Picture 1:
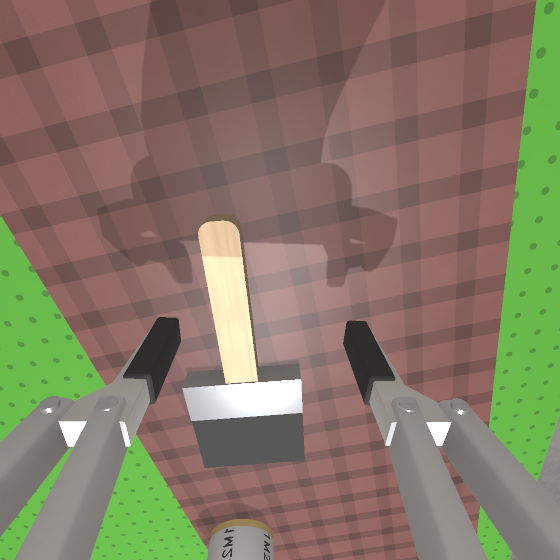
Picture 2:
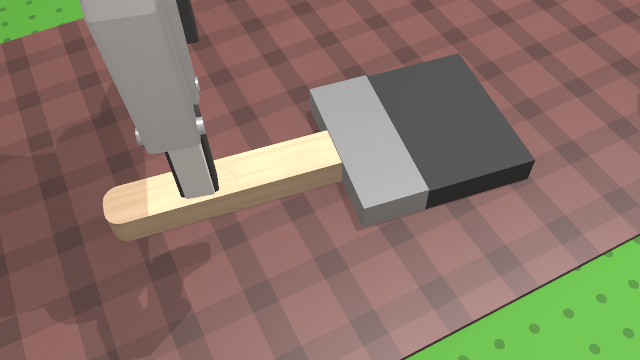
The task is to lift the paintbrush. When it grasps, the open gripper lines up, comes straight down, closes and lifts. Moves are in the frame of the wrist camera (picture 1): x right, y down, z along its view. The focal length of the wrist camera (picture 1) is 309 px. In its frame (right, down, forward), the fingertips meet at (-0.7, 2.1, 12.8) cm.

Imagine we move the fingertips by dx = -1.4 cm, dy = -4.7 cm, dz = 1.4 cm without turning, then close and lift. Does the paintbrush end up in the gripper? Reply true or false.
true

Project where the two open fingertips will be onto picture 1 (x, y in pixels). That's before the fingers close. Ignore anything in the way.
(158, 221) and (307, 226)

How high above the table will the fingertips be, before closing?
0.3 cm
